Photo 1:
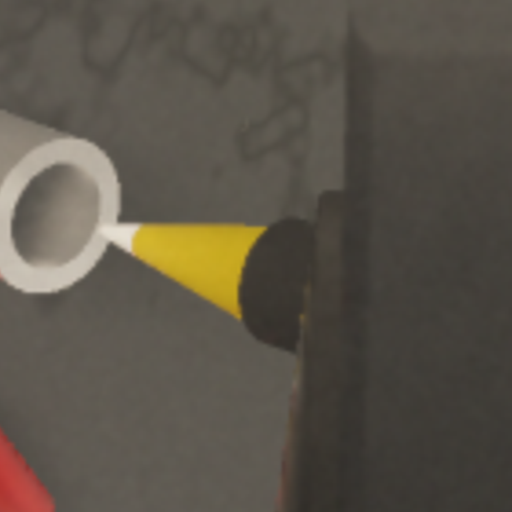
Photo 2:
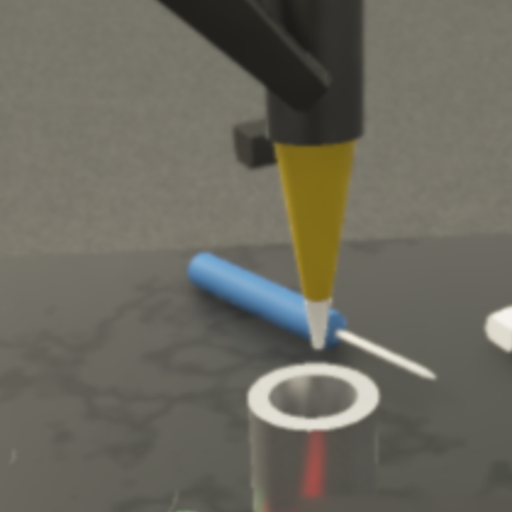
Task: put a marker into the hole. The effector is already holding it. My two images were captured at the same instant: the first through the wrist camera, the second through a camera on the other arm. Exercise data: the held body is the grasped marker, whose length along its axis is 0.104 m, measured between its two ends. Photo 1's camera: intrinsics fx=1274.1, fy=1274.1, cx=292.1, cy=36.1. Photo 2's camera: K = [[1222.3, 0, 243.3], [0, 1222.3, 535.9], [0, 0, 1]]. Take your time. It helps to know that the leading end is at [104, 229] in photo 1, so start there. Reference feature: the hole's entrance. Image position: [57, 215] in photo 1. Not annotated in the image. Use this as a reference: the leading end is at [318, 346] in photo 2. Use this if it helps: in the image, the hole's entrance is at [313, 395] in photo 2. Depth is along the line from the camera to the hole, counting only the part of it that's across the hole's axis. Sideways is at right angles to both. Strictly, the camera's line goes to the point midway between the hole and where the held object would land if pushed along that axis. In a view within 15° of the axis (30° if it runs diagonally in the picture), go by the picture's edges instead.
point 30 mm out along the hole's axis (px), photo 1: [197, 277]
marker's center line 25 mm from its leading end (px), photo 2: [316, 201]
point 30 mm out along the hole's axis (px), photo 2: [310, 234]
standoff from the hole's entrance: 9 mm
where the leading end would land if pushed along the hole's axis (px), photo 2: [319, 395]
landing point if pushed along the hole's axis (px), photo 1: [63, 212]
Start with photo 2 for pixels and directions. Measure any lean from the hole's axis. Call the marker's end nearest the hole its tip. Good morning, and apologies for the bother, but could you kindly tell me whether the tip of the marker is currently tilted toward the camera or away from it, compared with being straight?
Toward
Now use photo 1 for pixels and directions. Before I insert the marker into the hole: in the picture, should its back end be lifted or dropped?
Dropped
